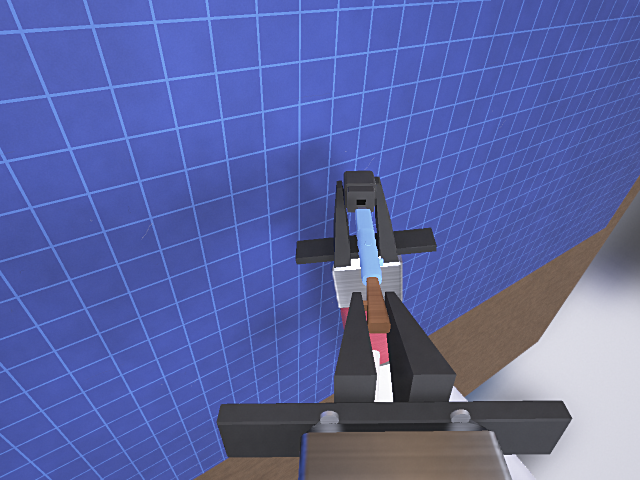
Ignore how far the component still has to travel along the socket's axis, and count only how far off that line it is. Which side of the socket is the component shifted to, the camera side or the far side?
The camera side, 1.8 mm.
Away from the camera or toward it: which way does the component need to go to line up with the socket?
away
